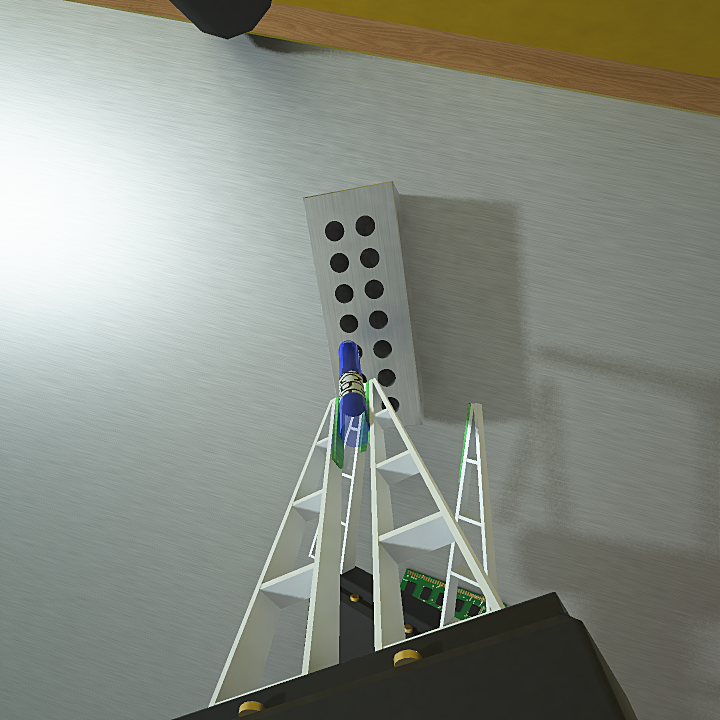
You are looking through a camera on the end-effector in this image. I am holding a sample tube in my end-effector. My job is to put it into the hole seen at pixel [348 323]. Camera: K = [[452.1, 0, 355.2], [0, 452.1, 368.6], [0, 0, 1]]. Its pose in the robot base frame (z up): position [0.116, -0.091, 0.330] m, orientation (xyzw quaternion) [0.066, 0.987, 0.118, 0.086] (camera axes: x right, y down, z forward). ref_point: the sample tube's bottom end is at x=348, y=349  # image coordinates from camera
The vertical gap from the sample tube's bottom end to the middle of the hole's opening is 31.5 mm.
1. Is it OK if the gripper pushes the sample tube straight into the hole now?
No. Tilt the sample tube's rear end 11 degrees left and 6 degrees up in the image, pivoting on its tip. Move the sample tube 5.0 mm left and 9.3 mm up in the image. Then guide it straight in.
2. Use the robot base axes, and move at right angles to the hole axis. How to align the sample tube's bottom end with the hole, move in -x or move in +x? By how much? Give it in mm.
3.5 mm +x
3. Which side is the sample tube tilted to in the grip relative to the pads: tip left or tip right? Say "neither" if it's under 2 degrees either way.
left
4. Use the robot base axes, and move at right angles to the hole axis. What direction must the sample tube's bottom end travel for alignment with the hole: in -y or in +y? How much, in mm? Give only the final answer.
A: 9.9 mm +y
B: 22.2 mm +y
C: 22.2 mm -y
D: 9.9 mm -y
D
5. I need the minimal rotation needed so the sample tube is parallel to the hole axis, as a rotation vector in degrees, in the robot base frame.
[7, 10, 0]
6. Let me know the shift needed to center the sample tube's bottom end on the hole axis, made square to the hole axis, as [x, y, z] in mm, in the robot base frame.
[3.5, -9.9, 0.0]
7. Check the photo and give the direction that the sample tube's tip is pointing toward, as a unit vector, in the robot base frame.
[0.18, -0.13, -0.98]
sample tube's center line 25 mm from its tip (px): x=349, y=364
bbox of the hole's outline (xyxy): [339, 314, 358, 333]
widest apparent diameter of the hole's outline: 19 px
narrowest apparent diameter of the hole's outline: 18 px
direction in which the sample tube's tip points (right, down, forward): [-0.04, -0.34, 0.94]
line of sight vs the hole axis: 13 degrees
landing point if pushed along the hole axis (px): x=357, y=338
